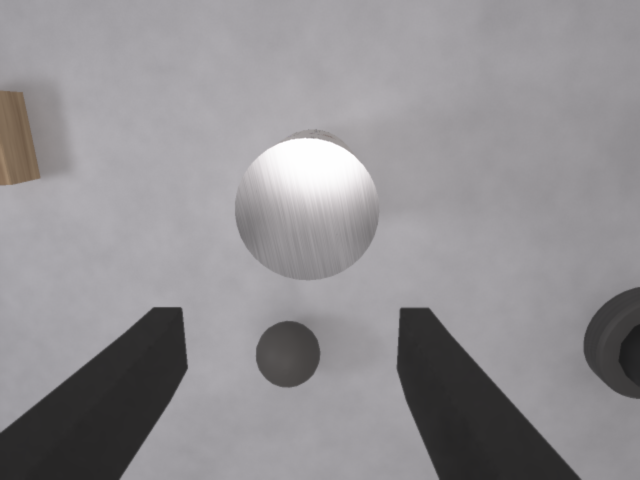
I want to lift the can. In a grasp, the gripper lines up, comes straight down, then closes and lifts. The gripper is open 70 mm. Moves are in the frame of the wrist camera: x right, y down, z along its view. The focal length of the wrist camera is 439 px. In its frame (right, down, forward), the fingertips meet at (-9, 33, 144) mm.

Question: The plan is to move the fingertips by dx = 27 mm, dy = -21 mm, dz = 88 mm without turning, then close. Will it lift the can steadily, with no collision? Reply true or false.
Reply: false

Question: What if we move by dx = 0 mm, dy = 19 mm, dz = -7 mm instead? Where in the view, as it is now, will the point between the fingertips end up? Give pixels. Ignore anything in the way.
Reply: (290, 406)

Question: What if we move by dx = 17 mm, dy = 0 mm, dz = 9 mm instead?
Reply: (342, 333)

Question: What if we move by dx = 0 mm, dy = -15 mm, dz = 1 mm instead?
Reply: (291, 294)

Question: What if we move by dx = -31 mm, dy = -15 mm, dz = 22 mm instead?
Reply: (214, 286)
